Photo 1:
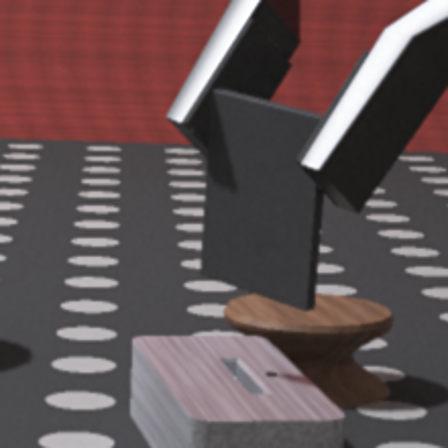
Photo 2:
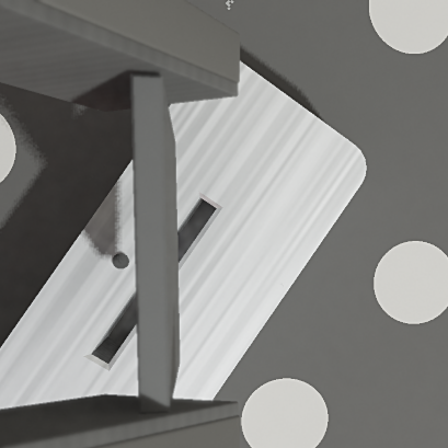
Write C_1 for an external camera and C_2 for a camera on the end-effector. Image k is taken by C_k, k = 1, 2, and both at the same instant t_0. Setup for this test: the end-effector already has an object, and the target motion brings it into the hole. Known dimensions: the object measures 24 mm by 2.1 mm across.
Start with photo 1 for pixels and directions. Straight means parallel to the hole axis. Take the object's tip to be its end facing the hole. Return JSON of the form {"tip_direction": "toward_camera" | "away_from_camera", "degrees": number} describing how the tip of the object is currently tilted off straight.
{"tip_direction": "away_from_camera", "degrees": 6}
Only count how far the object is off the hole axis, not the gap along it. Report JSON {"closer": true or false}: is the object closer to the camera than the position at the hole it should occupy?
{"closer": true}
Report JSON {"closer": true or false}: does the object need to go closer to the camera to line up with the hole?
{"closer": false}
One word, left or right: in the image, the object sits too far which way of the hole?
right
